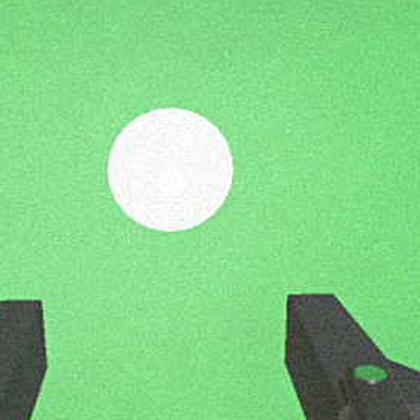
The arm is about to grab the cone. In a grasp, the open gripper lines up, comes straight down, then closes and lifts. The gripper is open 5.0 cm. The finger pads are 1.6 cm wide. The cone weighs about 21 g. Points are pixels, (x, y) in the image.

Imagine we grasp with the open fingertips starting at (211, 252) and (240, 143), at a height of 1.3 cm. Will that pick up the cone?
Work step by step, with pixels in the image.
Way in: clear.
Between the pads: nothing. They close 0.2 cm short of it.
Answer: No.
